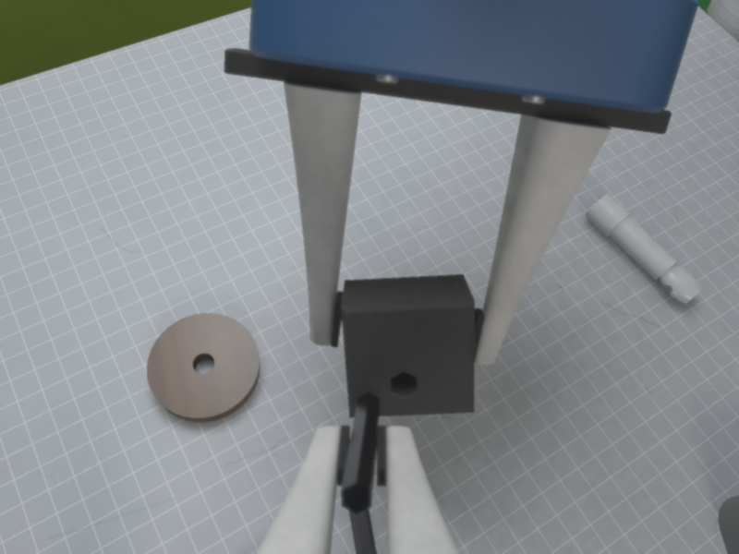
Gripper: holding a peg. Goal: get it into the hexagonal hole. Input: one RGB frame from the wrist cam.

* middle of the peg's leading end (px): [369, 403]
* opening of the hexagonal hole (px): [404, 385]
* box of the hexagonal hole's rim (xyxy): [390, 373, 417, 397]
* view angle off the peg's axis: 24°
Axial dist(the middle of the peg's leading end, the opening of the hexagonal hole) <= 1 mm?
yes
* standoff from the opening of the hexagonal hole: 0.6 mm
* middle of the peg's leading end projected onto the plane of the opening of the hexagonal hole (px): [369, 402]
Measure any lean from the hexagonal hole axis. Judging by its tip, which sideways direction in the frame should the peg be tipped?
Left
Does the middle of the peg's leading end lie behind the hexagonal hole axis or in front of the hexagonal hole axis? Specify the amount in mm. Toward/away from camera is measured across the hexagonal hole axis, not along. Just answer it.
5.2 mm behind
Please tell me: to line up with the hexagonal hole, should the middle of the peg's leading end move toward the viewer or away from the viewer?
toward
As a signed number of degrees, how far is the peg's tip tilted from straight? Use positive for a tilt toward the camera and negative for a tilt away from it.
-8°
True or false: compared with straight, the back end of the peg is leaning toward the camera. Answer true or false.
true
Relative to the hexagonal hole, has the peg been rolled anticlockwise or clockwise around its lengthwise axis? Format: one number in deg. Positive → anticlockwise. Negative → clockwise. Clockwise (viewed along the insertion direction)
-3
